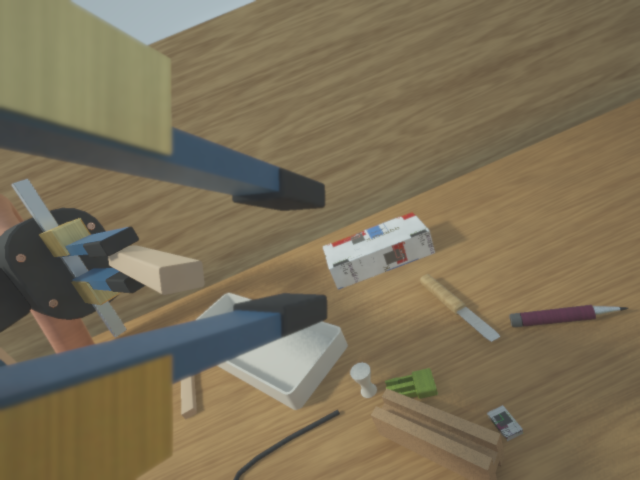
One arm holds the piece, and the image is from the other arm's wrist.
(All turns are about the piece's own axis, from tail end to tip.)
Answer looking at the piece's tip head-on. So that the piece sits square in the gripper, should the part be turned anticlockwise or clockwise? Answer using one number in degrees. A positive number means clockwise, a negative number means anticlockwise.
-21
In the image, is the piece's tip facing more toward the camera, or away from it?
toward
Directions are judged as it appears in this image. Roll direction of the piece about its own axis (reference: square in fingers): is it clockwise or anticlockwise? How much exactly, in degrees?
21 degrees clockwise
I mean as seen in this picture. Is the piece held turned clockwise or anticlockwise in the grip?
clockwise
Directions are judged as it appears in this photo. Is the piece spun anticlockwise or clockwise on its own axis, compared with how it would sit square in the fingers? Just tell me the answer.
clockwise
